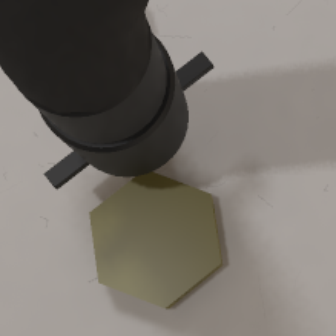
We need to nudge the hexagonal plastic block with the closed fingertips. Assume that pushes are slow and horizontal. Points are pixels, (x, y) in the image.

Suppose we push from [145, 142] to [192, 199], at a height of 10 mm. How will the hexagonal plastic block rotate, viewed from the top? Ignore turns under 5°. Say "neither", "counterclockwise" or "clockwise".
clockwise
